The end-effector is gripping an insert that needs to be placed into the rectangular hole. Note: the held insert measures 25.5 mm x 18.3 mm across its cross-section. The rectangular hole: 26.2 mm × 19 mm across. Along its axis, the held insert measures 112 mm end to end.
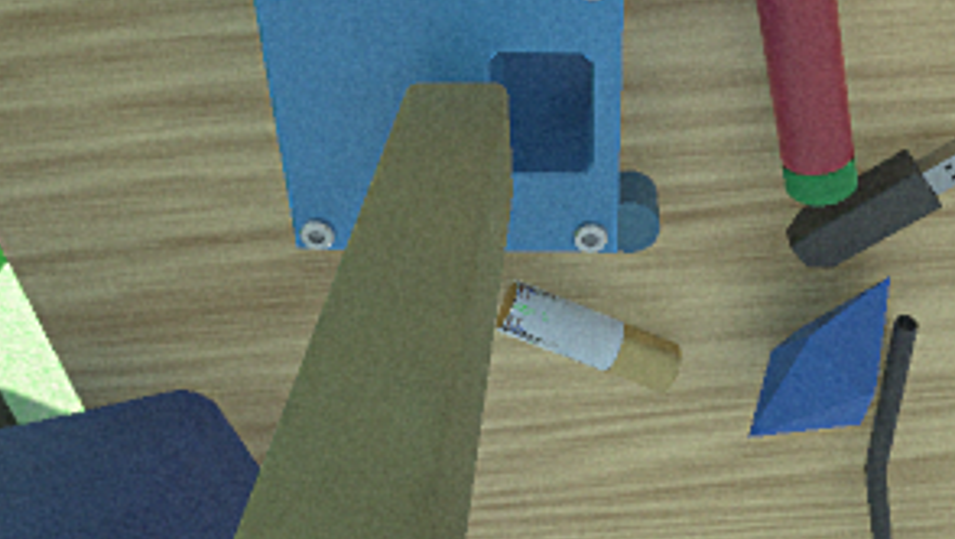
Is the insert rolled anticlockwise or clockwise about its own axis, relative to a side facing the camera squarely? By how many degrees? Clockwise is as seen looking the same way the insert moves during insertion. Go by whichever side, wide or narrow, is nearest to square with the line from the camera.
15.8° anticlockwise
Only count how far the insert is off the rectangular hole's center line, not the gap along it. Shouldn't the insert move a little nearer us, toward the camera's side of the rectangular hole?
Yes
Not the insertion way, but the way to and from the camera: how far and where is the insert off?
4.3 mm too far from the camera
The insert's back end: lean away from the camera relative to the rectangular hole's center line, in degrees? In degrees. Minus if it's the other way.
-2.8
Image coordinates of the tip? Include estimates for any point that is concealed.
(461, 143)
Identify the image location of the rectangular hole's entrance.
(541, 116)
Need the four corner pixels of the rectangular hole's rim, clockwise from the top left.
(487, 53), (591, 55), (590, 174), (493, 173)
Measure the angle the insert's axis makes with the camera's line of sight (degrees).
30.1
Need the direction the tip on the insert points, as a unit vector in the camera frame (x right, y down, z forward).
[-0.02, -0.46, 0.89]
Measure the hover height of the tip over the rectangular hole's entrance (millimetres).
7.1
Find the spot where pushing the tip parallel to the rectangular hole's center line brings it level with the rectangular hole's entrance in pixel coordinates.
(466, 123)
